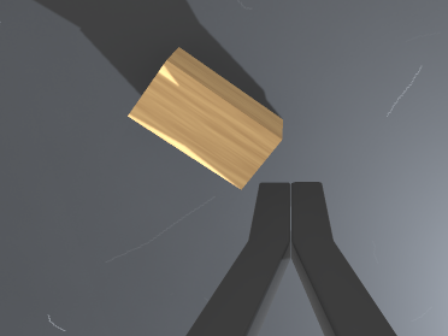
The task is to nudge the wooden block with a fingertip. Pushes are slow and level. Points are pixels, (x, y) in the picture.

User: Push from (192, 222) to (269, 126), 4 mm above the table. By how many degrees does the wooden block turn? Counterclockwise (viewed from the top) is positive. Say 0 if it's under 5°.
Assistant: 49

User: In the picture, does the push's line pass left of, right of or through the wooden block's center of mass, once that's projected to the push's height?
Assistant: Right of it

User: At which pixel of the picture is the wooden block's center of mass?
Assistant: (209, 117)

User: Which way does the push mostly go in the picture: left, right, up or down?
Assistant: up
